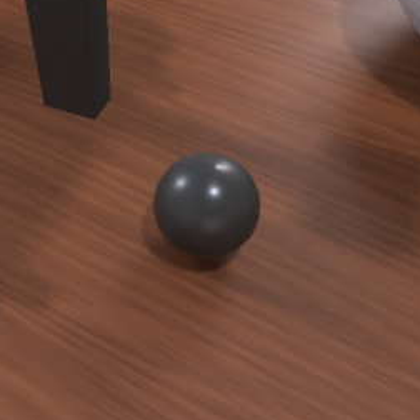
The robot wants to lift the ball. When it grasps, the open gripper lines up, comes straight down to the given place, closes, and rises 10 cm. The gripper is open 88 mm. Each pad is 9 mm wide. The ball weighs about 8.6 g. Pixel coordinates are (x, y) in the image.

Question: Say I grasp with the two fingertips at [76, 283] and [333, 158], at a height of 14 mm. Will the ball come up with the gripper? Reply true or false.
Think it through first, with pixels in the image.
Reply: Way in: clear.
The fingers overlap it by 16 mm from their tips.
Width at the pads: 29 mm
Once gripped, the pads press on it head-on.
Weight: about 8.6 g
Center of mass: [206, 205], 4 mm horizontally from the middle of where it's gripped
The pads can hold that.
Answer: true
